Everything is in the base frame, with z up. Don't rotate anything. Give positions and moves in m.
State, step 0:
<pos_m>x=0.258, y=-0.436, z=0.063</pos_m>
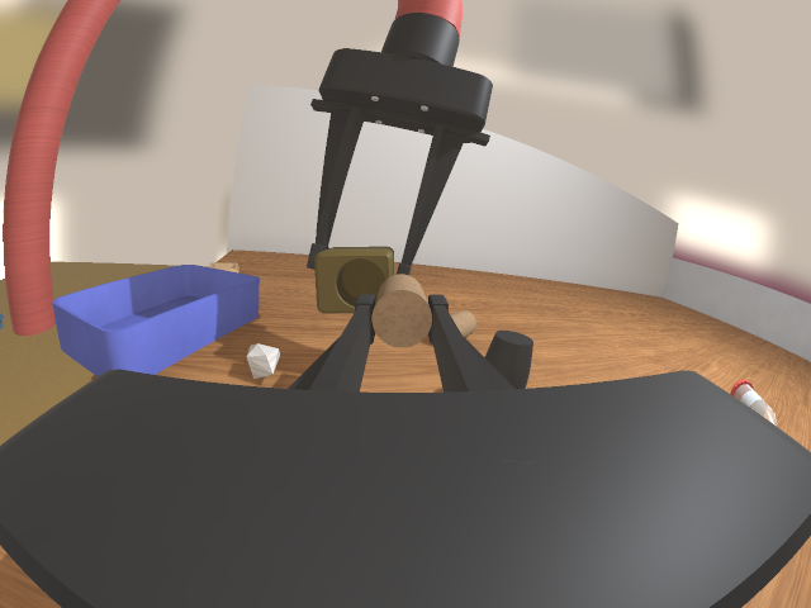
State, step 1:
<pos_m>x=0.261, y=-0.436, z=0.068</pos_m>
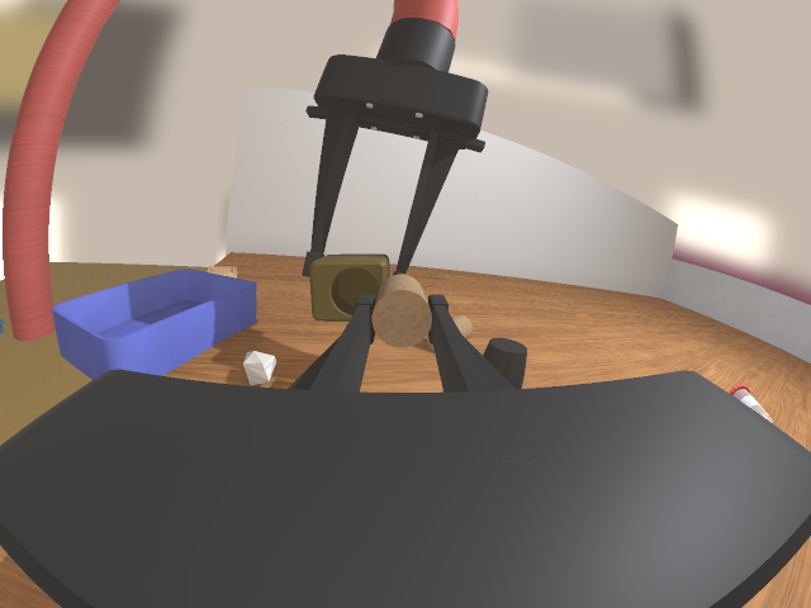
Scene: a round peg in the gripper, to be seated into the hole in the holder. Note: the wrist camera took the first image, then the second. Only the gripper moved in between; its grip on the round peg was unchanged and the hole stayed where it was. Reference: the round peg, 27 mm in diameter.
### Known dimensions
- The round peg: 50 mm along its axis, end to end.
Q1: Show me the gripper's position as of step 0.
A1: x=0.258, y=-0.436, z=0.063
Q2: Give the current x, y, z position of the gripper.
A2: x=0.261, y=-0.436, z=0.068
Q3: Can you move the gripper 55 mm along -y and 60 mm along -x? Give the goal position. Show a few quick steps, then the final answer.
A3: Now at x=0.261, y=-0.436, z=0.068
Move by x=-0.060, y=-0.055, z=0.000
x: 0.261 - 0.060 = 0.201
y: -0.436 - 0.055 = -0.491
z: 0.068 + 0.000 = 0.068
Answer: x=0.201, y=-0.491, z=0.068
